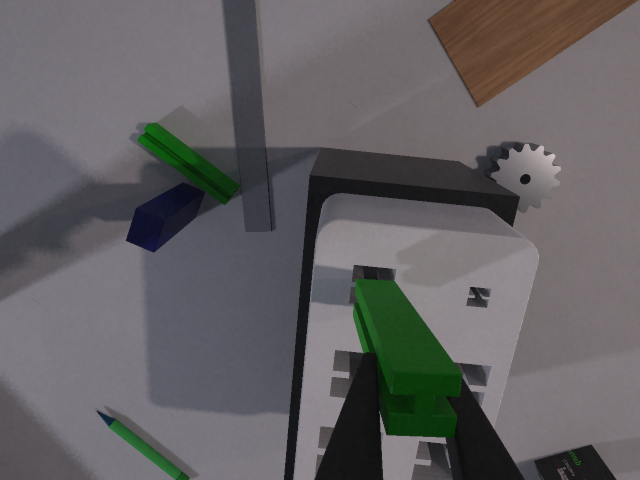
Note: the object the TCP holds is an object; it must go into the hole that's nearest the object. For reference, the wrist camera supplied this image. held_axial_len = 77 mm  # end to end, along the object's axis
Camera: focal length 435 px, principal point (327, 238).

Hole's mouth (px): (372, 286)
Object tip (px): (373, 298)
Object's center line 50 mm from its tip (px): (399, 353)
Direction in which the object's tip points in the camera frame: [-0.04, -0.17, 0.99]
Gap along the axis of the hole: 9 mm
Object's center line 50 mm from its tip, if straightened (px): (385, 377)
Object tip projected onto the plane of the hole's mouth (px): (372, 289)

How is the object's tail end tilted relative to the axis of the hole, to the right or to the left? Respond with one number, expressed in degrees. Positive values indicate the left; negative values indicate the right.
-5.6

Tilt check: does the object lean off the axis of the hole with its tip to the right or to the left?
Left

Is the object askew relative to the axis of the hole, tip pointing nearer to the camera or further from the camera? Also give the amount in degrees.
Further, 7.9 degrees

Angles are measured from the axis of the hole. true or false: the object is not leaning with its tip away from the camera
false

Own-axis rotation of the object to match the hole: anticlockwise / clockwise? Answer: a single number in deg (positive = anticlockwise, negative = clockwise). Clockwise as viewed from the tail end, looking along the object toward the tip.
-1.6

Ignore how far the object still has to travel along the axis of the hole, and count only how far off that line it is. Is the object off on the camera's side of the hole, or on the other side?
the other side

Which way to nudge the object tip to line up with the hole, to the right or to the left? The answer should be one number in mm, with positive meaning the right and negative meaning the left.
0
